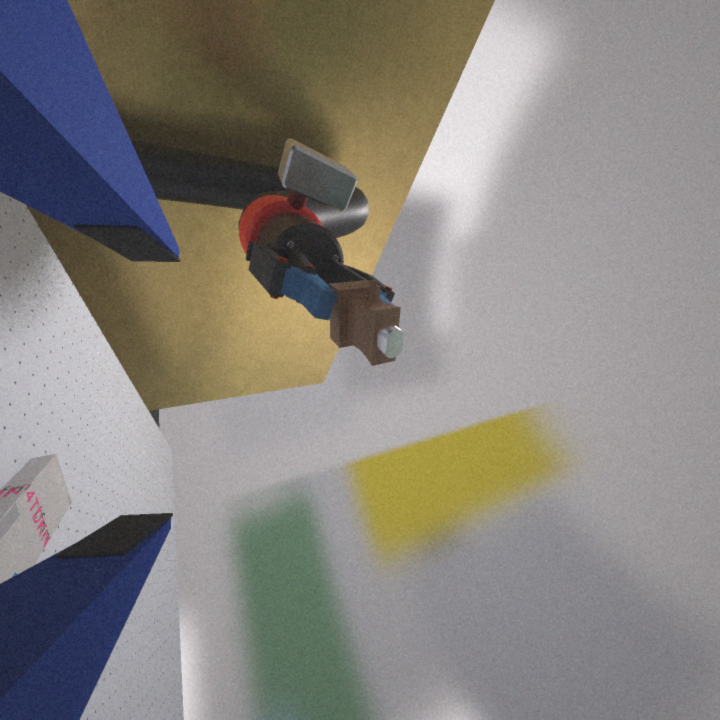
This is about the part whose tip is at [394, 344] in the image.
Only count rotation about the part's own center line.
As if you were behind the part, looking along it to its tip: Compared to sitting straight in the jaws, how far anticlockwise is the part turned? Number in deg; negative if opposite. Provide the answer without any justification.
-18

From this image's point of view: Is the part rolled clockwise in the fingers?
No
